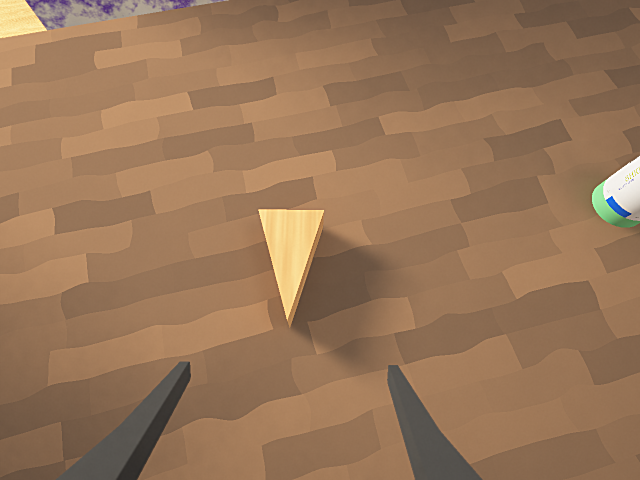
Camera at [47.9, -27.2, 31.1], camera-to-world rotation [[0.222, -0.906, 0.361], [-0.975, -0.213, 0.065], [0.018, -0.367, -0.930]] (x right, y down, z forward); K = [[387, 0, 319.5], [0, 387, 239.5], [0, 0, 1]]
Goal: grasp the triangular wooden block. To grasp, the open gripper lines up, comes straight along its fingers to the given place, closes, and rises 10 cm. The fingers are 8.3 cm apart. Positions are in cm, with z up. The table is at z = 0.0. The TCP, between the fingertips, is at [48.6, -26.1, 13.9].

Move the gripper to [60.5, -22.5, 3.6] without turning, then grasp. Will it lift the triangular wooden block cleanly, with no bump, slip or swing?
No.

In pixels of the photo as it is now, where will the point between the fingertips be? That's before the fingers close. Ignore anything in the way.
[291, 211]

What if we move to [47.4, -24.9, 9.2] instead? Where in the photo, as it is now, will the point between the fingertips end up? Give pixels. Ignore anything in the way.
[266, 393]

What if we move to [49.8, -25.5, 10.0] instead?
[288, 348]

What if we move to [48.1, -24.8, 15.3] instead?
[251, 373]

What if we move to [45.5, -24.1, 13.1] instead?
[226, 437]
